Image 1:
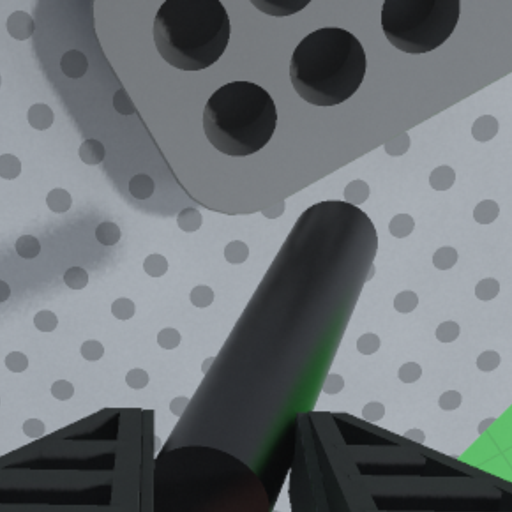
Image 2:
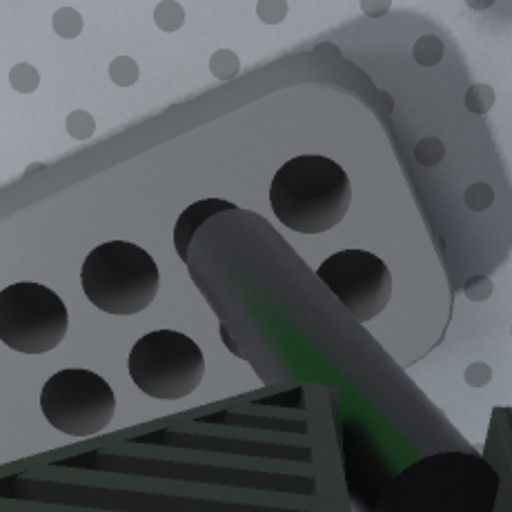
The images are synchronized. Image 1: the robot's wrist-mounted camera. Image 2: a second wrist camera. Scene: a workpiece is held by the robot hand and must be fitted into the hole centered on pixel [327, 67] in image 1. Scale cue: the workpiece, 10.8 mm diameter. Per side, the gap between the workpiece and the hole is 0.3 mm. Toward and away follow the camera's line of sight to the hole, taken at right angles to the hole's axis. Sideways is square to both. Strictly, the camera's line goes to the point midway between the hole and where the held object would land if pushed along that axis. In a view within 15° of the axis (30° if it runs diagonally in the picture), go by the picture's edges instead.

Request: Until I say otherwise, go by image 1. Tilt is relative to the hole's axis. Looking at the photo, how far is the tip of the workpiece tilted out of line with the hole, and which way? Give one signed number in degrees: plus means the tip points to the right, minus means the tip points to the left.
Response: 16°
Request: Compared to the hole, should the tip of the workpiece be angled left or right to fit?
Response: Left.
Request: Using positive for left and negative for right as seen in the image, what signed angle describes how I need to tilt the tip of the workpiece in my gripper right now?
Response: 16°
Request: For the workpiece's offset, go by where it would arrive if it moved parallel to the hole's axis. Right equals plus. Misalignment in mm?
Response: -9 mm
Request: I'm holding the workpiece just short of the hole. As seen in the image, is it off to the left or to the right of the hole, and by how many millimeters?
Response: To the left, 9 mm
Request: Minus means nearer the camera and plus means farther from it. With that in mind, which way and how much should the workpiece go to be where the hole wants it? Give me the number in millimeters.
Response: -9 mm
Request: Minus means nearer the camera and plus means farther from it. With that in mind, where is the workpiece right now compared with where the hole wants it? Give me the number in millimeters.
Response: +9 mm
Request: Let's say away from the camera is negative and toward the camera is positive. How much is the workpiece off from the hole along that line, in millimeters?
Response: -9 mm
